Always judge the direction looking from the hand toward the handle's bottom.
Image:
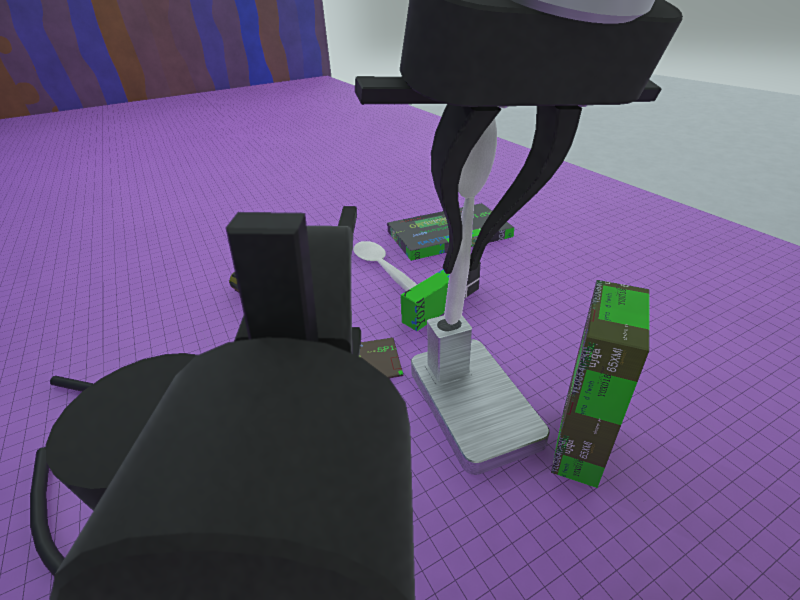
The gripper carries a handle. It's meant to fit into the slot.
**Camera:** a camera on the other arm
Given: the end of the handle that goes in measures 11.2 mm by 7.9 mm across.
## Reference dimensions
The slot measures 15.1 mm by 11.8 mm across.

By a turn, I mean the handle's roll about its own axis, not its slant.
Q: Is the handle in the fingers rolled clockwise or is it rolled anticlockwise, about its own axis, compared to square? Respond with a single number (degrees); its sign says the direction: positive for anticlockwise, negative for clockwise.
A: 20
